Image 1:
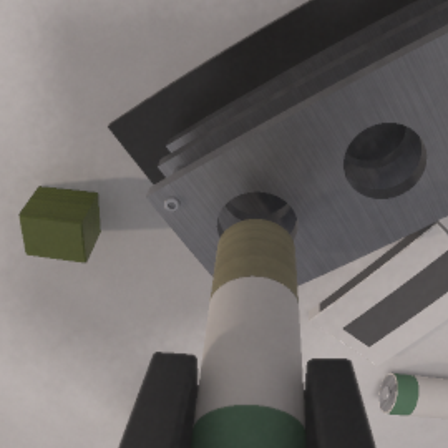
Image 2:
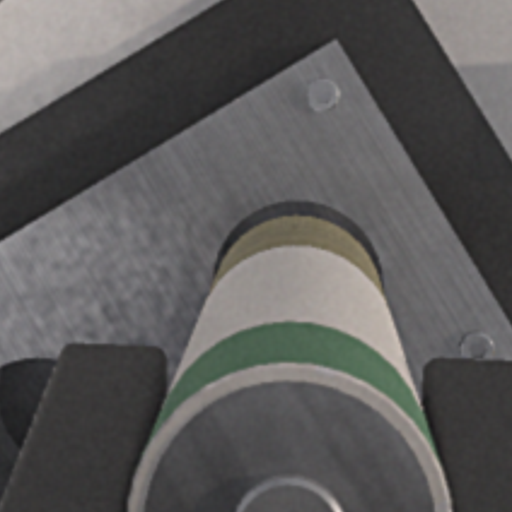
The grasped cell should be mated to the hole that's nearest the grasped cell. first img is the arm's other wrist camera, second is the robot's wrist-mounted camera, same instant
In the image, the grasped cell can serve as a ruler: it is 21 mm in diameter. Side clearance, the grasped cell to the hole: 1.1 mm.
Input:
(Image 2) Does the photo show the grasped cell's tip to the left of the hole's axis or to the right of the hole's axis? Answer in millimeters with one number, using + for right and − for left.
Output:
0.1

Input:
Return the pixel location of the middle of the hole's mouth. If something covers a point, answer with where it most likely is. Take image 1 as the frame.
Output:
(257, 226)

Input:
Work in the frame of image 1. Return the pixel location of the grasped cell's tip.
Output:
(256, 250)

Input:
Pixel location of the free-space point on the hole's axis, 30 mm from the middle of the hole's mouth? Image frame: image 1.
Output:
(254, 297)

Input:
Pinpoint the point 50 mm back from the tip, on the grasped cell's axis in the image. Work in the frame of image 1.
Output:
(250, 403)

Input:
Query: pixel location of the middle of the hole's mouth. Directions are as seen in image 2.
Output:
(297, 287)

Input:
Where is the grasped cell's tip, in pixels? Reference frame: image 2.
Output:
(297, 299)

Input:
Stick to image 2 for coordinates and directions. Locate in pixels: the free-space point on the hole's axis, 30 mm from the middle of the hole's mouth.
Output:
(295, 343)

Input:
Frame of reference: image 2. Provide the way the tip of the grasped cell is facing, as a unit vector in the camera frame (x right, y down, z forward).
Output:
[0.02, 0.06, 1.00]

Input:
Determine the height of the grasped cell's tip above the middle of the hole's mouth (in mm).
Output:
10.5 mm

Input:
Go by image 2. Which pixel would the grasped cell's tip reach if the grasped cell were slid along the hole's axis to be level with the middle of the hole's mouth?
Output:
(297, 283)

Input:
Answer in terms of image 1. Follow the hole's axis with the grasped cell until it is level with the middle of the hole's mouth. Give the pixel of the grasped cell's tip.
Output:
(257, 228)

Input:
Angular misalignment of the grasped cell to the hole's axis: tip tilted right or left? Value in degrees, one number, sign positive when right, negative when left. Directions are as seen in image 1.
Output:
0.0
